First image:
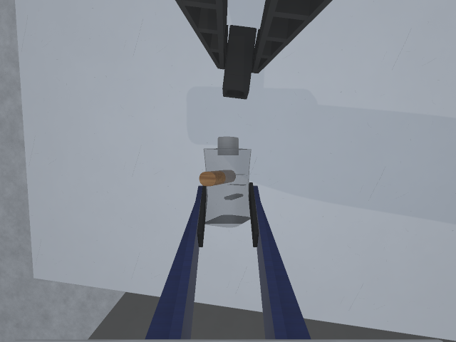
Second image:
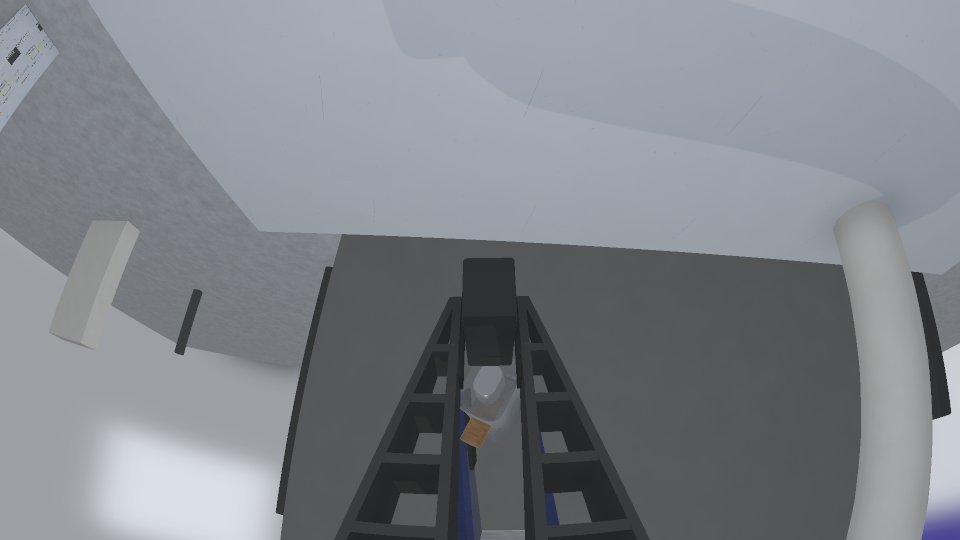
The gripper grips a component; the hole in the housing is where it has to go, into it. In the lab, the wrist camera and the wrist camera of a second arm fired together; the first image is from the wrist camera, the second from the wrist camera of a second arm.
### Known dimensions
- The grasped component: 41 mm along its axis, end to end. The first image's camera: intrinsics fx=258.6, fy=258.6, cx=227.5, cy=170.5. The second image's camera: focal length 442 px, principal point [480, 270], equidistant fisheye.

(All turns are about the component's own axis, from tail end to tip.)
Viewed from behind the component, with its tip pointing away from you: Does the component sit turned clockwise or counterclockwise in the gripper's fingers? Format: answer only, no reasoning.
Counterclockwise
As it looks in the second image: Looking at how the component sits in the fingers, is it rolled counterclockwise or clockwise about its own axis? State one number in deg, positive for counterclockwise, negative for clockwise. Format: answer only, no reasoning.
-26.6
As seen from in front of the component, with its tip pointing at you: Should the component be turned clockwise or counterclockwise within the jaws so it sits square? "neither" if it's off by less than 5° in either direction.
Counterclockwise
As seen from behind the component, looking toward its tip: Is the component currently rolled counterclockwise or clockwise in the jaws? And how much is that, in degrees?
26.6° counterclockwise
